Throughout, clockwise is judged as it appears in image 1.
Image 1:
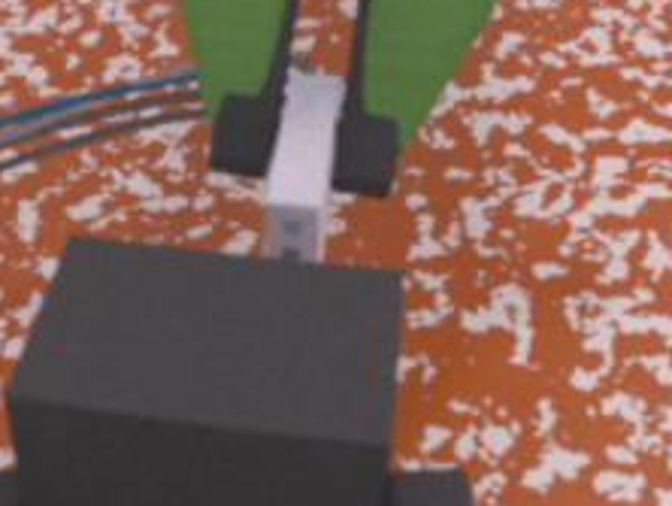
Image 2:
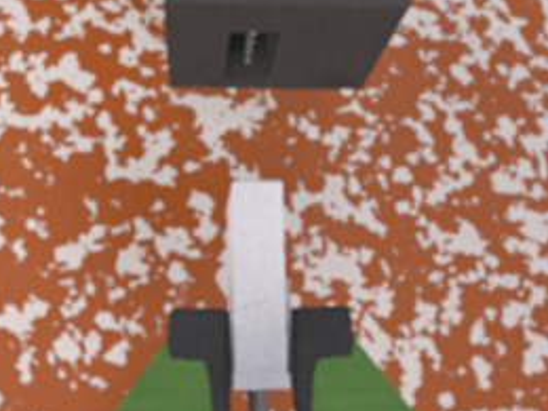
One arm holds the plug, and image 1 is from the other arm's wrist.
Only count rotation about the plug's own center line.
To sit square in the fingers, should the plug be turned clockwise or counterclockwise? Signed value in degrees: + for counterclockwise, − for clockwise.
-4

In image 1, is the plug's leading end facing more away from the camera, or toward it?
Toward
